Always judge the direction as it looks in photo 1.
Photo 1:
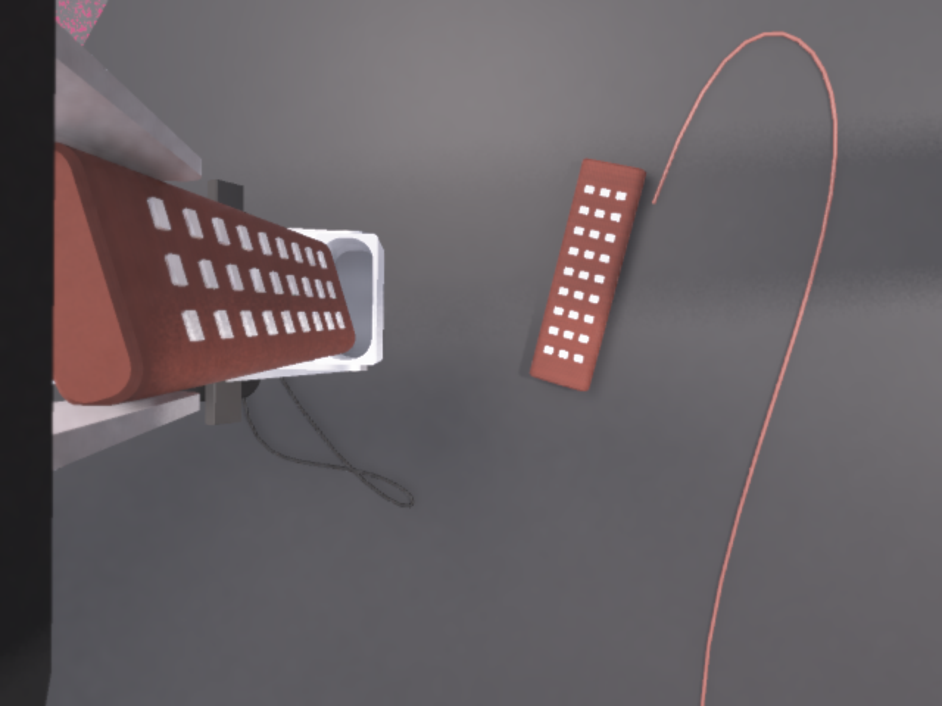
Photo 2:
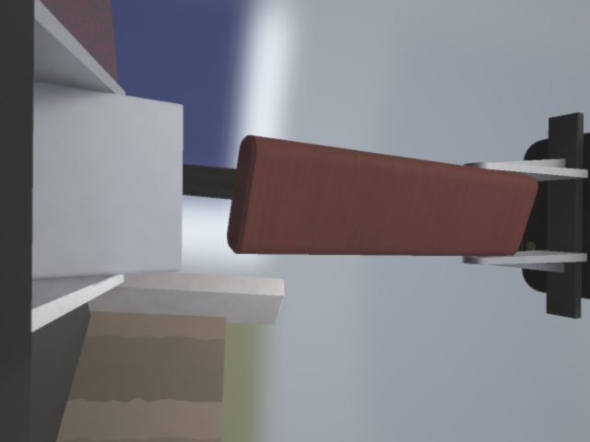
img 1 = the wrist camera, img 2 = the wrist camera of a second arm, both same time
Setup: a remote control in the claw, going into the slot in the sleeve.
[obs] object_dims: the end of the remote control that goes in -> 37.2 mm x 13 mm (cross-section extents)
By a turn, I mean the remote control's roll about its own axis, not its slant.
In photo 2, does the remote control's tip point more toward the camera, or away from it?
toward
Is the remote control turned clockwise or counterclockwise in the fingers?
counterclockwise
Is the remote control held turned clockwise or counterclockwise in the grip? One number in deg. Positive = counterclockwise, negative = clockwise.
17
